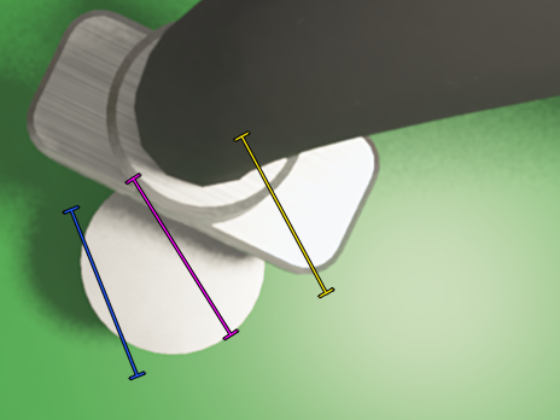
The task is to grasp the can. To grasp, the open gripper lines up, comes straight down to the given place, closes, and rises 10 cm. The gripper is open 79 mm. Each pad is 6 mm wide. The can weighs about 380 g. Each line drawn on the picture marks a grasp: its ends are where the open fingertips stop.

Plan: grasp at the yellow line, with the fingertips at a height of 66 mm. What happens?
The fingers miss it, and close on air.
